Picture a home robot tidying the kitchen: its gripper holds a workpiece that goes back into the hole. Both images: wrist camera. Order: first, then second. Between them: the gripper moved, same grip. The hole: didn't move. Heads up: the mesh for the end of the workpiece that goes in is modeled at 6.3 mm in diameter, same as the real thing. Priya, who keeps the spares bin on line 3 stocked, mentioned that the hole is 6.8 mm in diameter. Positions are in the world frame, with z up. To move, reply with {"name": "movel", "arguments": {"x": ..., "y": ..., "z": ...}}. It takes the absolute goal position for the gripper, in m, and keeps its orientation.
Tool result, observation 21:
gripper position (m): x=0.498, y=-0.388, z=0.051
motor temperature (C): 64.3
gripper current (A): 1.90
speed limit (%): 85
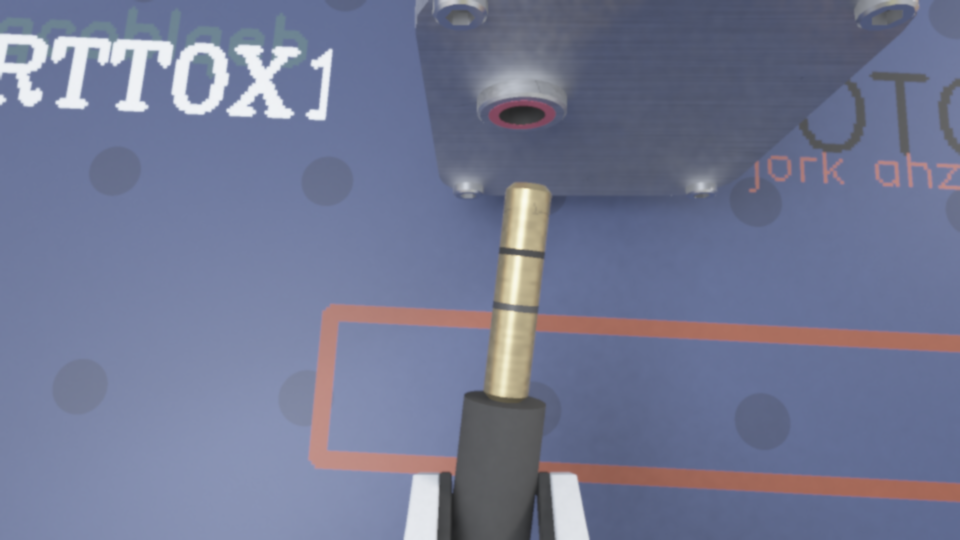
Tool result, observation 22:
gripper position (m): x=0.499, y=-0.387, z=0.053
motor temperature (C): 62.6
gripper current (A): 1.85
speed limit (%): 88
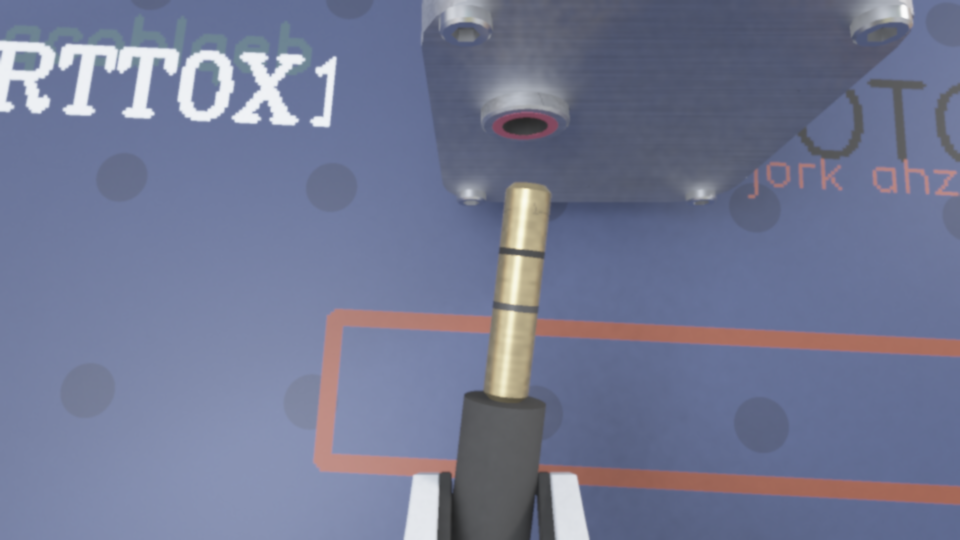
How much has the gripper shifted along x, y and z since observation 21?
x=0.001, y=0.001, z=0.002
